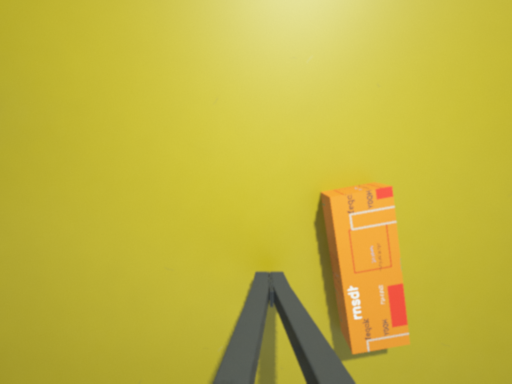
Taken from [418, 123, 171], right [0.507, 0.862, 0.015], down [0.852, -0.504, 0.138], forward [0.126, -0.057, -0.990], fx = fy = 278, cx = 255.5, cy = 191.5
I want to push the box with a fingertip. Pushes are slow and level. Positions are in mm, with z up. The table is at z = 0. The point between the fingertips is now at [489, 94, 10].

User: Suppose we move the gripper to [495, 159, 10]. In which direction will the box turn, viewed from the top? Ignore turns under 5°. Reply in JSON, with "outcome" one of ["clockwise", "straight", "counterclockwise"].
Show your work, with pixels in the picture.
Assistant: The push goes from [269, 278] to [368, 234].
In the picture, it goes mostly right.
The center of mass is at [364, 266].
The push's line passes above the center of mass.
Pushing right, above the center of mass, turns it clockwise.
Answer: {"outcome": "clockwise"}
